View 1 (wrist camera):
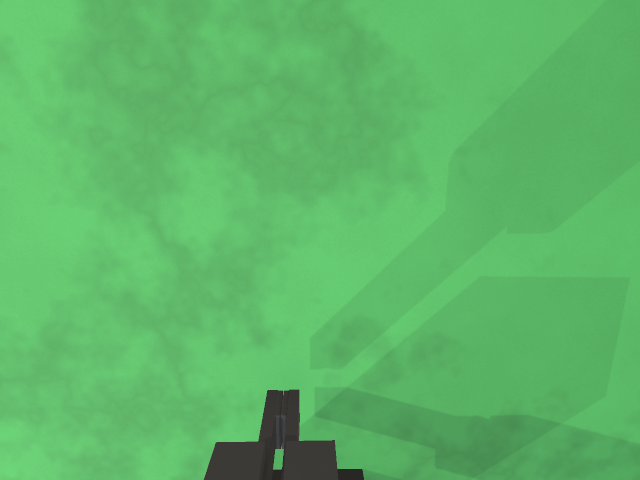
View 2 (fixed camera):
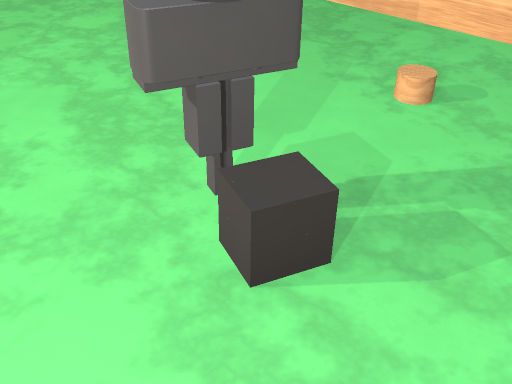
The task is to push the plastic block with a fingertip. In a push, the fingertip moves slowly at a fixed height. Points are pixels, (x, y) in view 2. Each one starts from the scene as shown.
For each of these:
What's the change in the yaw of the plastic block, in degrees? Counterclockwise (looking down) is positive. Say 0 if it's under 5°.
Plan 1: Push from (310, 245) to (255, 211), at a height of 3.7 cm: -23
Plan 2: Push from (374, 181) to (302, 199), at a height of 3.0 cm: 0
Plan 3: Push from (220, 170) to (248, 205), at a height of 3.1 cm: 18
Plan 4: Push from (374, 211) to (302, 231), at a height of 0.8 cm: 0
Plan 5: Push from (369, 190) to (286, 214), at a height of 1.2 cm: 9
